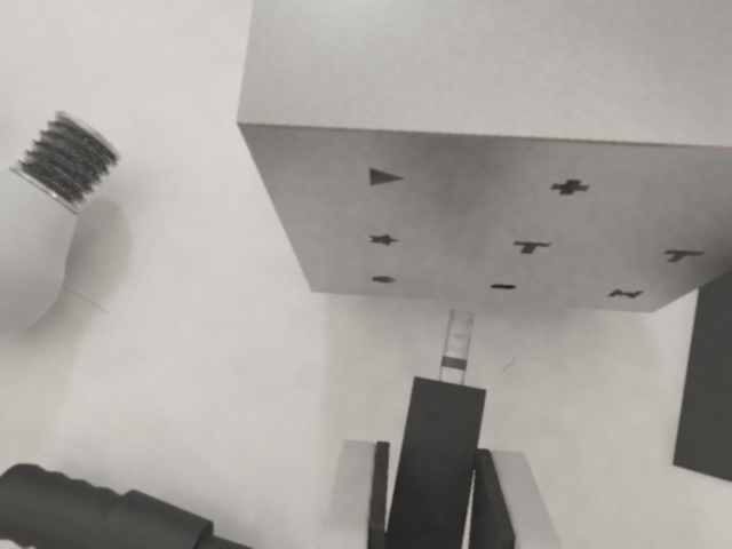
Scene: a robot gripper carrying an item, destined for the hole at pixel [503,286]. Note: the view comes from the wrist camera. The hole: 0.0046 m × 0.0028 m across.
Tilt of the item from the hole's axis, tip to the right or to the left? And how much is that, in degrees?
right, 8 deg
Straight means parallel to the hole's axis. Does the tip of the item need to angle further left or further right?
Further left
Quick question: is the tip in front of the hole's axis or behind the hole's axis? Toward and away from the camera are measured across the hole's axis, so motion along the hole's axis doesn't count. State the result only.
in front
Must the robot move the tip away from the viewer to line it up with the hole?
yes
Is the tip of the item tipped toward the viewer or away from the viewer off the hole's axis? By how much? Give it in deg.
toward, 2 deg
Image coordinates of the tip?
[462, 312]
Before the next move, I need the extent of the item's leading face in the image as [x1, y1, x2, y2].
[450, 309, 475, 315]
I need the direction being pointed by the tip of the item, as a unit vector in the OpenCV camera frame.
[0.20, -0.96, 0.21]
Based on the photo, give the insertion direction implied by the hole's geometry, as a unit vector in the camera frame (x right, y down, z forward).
[0.07, -0.96, 0.28]
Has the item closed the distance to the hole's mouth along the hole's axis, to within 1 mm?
no
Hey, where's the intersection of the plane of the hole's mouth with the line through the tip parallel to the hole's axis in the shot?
[463, 278]
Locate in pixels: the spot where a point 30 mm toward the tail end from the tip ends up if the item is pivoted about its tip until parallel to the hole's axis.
[457, 494]
